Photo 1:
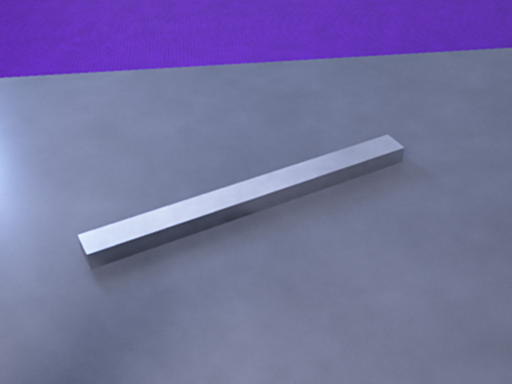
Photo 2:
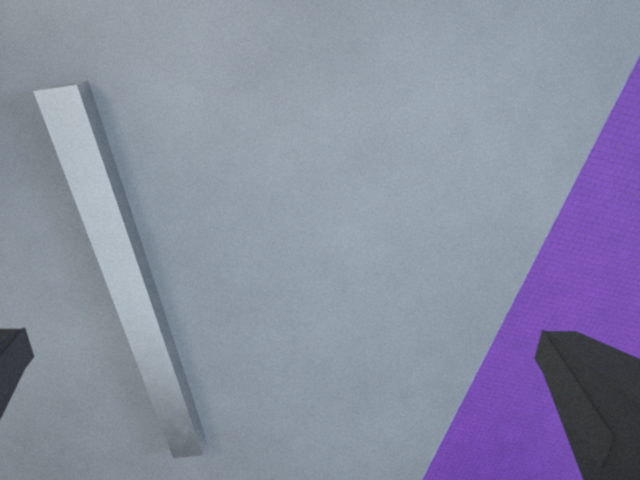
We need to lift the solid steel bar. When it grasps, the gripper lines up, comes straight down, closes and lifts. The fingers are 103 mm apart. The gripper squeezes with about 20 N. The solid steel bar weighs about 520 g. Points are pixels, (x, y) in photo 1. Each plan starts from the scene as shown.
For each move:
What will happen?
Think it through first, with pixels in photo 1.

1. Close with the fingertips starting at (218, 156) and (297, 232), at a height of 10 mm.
Way in: clear.
The fingers overlap it by 3 mm from their tips.
Width at the pads: 20 mm
Once gripped, the pads press on it about 5° from head-on.
Weight: about 520 g
Center of mass: (254, 195), 1 mm horizontally from the middle of where it's gripped
The pads can hold that.
Answer: It's held firmly, and lifts cleanly.

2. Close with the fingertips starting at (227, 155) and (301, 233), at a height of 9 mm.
Way in: clear.
The fingers overlap it by 5 mm from their tips.
Width at the pads: 20 mm
Once gripped, the pads press on it head-on.
Weight: about 520 g
Center of mass: (254, 195), 6 mm horizontally from the middle of where it's gripped
The pads can hold that.
Answer: It's held firmly, and lifts cleanly.

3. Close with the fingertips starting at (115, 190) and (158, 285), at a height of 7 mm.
Way in: clear.
The fingers overlap it by 6 mm from their tips.
Width at the pads: 20 mm
Once gripped, the pads press on it head-on.
Weight: about 520 g
Center of mass: (254, 195), 88 mm horizontally from the middle of where it's gripped
That's more twist than the pads can resist.
Answer: It swings in the fingers, since they grip too far from its center of mass.

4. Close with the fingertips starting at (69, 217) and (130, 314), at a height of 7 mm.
Way in: clear.
The fingers overlap it by 6 mm from their tips.
Width at the pads: 20 mm
Once gripped, the pads press on it head-on.
Weight: about 520 g
Center of mass: (254, 195), 119 mm horizontally from the middle of where it's gripped
That's more twist than the pads can resist.
Answer: It swings in the fingers, since they grip too far from its center of mass.

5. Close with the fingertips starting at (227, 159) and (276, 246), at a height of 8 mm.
Way in: clear.
The fingers overlap it by 5 mm from their tips.
Width at the pads: 21 mm
Once gripped, the pads press on it about 10° from head-on.
Weight: about 520 g
Center of mass: (254, 195), 5 mm horizontally from the middle of where it's gripped
The pads can hold that.
Answer: It's held firmly, and lifts cleanly.
